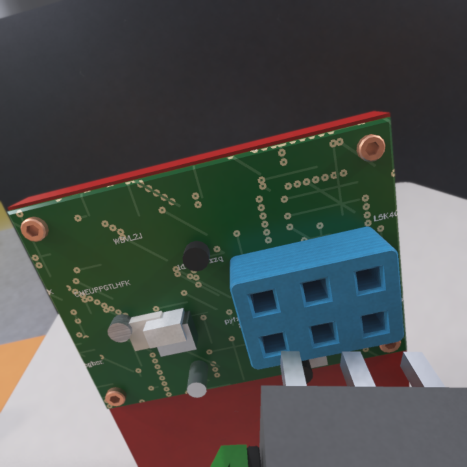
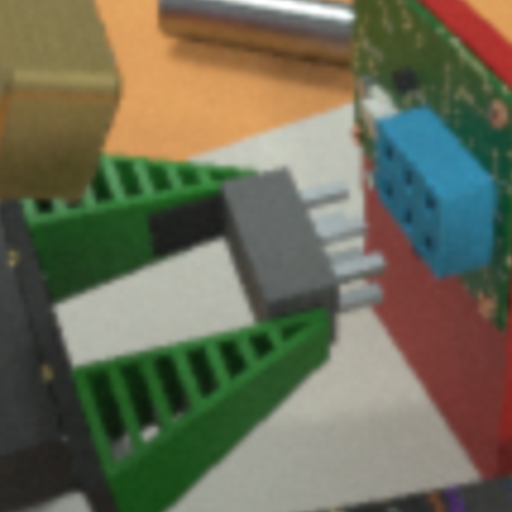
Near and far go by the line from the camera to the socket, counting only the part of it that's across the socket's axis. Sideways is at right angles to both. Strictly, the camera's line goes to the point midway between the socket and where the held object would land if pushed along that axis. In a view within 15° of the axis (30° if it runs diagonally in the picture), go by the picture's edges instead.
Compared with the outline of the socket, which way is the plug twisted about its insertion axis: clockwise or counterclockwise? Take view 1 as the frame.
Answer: It's twisted clockwise.
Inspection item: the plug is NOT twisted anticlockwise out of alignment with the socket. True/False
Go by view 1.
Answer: True
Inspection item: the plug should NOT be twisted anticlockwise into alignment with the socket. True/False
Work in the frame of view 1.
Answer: False
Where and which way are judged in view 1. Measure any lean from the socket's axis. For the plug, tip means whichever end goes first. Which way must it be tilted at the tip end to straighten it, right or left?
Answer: left
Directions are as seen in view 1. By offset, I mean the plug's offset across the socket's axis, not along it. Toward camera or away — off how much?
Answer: 9 mm away from the camera.
